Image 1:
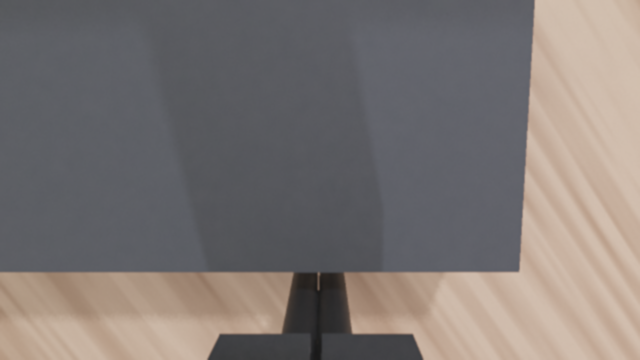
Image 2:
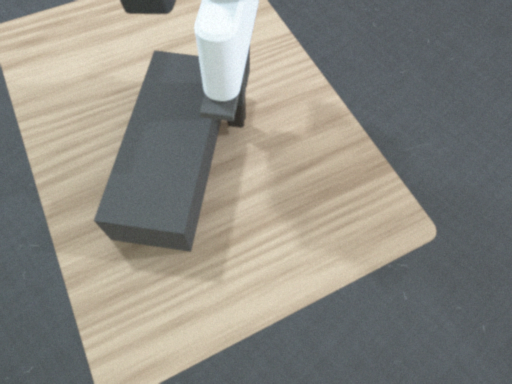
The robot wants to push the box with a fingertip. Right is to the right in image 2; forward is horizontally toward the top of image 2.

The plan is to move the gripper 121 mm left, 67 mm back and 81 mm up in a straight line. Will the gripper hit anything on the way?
Yes.
